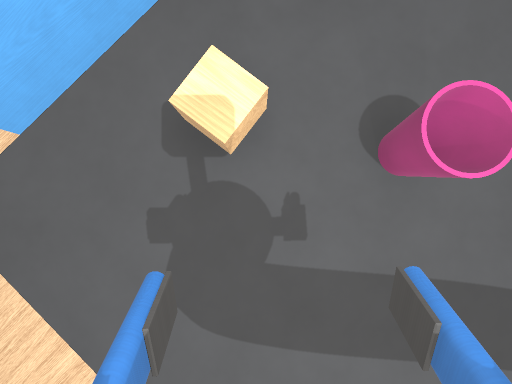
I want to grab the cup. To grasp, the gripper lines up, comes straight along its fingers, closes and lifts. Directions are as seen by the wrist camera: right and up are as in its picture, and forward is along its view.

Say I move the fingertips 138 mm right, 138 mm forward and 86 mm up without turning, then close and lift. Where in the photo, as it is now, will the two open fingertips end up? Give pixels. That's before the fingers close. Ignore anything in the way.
[377, 140] and [482, 138]

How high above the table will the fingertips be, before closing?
49 mm

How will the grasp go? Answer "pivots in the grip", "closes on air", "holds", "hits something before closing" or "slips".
holds
